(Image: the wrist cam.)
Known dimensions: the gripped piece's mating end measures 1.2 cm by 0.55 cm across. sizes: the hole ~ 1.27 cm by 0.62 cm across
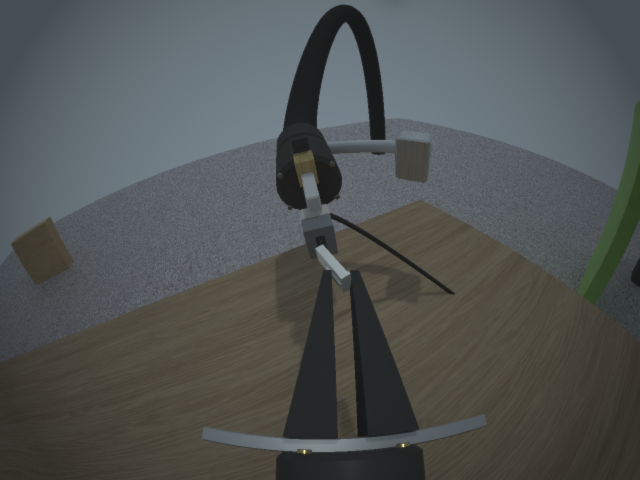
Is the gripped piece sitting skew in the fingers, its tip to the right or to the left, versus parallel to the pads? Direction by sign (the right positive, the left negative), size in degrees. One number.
-30
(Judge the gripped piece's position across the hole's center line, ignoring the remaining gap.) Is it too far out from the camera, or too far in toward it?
Too far in toward the camera, 2 mm.
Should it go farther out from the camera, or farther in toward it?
Farther out from the camera, 2 mm.
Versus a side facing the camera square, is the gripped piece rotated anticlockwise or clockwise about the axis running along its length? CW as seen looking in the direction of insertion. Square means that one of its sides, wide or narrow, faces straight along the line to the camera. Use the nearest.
clockwise
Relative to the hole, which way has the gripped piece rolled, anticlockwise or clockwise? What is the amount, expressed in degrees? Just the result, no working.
anticlockwise, 1°
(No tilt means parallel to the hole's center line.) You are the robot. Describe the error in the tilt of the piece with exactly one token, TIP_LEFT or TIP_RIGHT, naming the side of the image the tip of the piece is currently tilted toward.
TIP_LEFT
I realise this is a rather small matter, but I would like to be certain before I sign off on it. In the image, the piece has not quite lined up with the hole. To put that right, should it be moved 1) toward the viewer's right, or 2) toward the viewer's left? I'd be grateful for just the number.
1
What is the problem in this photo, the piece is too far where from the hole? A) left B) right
A
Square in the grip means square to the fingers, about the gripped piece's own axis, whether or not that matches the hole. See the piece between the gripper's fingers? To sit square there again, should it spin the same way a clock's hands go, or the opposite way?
It should spin the same way as a clock's hands, by 12°.
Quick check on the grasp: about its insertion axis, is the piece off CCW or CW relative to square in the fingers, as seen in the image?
CCW
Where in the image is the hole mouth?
x=321, y=243
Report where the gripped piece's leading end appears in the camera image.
x=320, y=252
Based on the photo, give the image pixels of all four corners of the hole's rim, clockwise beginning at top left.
x=315, y=237, x=324, y=235, x=327, y=249, x=318, y=251
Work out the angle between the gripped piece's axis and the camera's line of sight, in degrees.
50°
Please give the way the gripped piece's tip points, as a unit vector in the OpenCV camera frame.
[-0.50, -0.55, 0.67]
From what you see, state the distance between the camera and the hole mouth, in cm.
16.7 cm
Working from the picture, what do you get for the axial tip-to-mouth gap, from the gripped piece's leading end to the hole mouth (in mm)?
10 mm
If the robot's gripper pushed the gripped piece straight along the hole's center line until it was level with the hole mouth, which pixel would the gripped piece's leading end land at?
x=318, y=242
